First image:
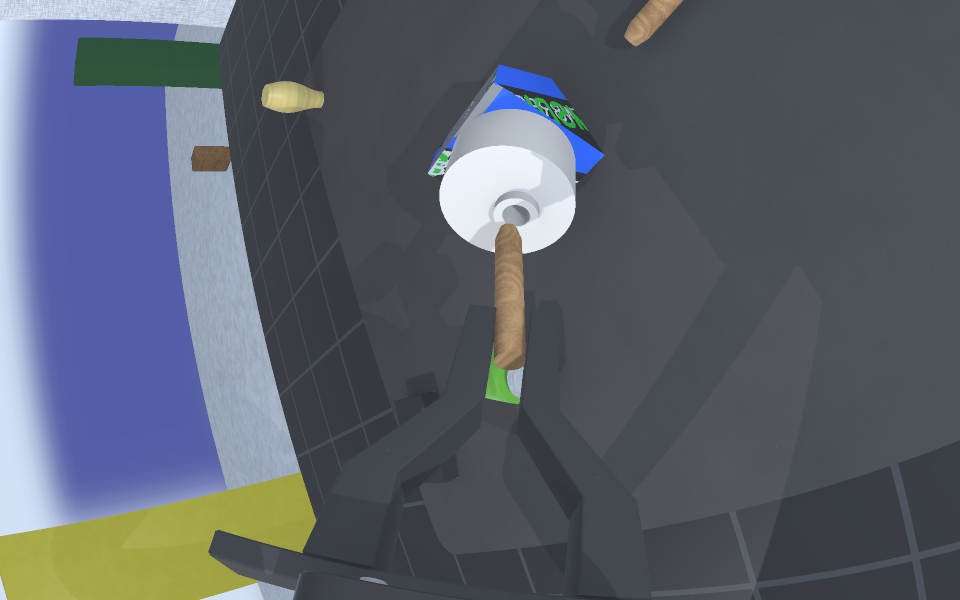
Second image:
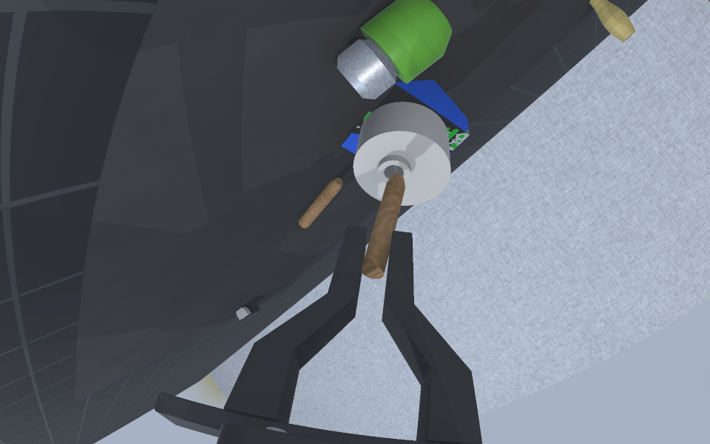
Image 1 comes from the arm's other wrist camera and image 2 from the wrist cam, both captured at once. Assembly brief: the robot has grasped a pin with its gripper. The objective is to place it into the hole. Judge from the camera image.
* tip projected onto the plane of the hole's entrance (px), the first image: (509, 219)
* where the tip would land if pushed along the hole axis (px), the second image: (398, 170)
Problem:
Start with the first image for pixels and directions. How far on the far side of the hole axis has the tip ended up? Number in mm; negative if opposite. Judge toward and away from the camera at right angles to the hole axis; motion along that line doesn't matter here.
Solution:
1.7
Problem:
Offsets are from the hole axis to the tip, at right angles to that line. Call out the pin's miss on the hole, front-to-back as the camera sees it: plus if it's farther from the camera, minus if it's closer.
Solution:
+1.7 mm
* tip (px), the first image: (508, 229)
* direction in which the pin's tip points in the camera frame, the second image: [0.25, -0.72, 0.65]
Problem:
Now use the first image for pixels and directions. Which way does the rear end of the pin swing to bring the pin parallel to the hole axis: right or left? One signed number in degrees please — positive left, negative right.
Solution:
6.4
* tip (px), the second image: (397, 178)
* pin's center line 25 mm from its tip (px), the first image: (509, 287)
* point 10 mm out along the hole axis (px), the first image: (513, 236)
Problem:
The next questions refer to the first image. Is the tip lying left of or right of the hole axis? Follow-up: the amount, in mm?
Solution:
1.8 mm left
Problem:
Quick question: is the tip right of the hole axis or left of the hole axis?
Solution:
left
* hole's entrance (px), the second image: (393, 173)
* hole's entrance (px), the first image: (515, 216)
